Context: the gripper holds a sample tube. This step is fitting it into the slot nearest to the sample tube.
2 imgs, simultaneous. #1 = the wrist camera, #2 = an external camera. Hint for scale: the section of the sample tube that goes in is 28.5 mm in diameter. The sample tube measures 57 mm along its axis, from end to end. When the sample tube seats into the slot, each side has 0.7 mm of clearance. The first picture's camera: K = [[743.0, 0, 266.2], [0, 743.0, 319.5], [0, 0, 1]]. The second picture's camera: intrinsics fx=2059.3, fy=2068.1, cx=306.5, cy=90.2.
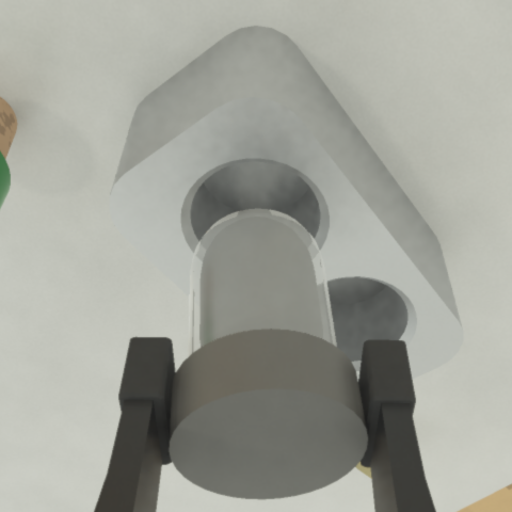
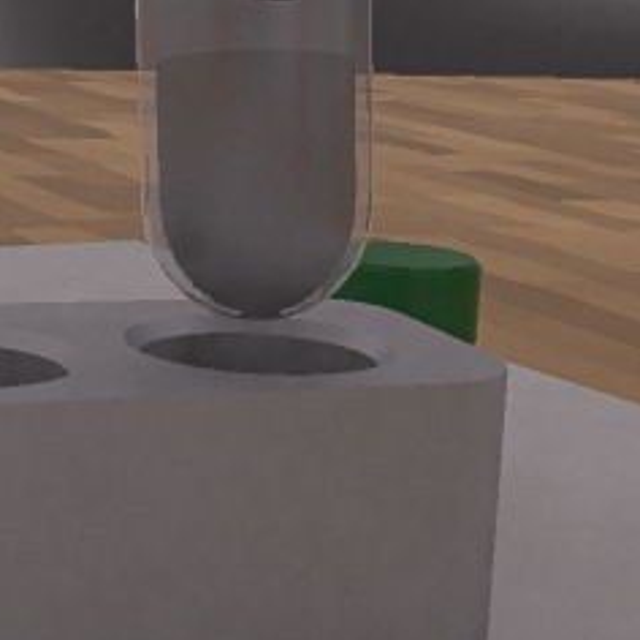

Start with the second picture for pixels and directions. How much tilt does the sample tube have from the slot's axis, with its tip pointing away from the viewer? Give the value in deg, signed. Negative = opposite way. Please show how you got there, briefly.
If it were straight, the sample tube would be seen about 79° from end-on
It's seen about 76° from end-on
Its rear end leans 79 - 76 = 3° toward the viewer, so its tip points away from the viewer
Answer: 3
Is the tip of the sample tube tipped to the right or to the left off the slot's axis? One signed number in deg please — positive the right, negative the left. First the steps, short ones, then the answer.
Tip at [260, 316]
30 mm back along its center line: [255, 74]
If it were straight, that would be at [276, 73]
The difference has a component of 20.6 px to the left
At about 8.2 px/mm, that's 20.6 / 8.2 = 2.5 mm
Its rear end leans asin(2.5 / 30) = 5° that way, so its tip points to the right
Answer: 5
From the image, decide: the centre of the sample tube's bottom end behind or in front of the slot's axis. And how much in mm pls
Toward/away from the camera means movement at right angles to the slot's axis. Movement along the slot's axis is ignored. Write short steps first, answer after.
The second picture: tip at [260, 316], slot at [259, 342]
The first picture: tip at [254, 233], slot at [255, 223]
Let g be the gap along the axis, d the offset away from the second picture's camera, and s the offset to the right in the second picture
s ≈ -0.2 mm
In the second picture it looks 3.3 mm out along the axis: 0.98 g + 0.21 d = 3.3
In the first picture it looks 0.0 mm across the axis (right is positive): -0.97 d - 0.25 s = 0.0
Solving: g = 3.4 mm, d = 0.1 mm
Answer: 0.1 mm behind
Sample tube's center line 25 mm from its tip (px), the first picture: [260, 314]
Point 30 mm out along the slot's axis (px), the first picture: [251, 312]
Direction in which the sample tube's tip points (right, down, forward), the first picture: [-0.05, -0.73, 0.68]
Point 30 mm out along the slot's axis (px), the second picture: [275, 101]
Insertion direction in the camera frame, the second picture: [-0.07, 0.99, 0.09]
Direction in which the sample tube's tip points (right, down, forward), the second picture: [0.02, 0.99, 0.14]
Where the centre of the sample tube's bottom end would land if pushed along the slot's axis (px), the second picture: [258, 342]
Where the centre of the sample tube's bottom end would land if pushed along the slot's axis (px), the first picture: [255, 224]
